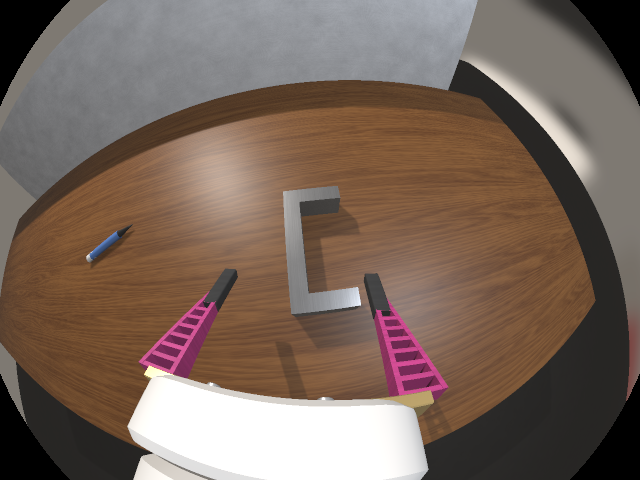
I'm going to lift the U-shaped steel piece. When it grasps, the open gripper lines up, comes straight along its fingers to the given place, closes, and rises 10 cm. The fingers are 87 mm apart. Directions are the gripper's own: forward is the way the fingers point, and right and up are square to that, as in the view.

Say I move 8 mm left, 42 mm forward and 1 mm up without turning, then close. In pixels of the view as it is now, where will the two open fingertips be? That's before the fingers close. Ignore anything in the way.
[245, 245] and [346, 247]

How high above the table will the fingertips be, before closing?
18 mm

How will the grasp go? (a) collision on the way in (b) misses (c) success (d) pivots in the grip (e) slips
c
